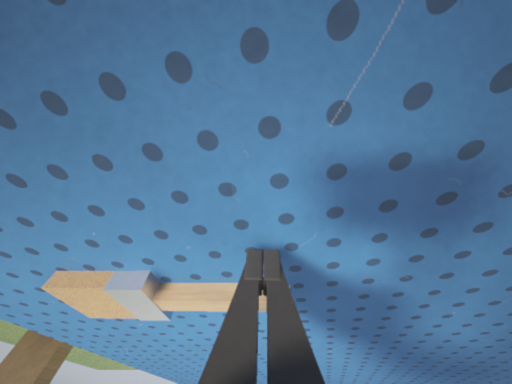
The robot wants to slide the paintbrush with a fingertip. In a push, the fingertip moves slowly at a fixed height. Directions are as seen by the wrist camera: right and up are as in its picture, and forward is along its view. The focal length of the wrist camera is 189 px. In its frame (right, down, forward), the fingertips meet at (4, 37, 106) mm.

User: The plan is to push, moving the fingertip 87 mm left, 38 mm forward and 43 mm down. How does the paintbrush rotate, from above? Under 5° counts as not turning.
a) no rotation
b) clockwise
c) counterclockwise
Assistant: a
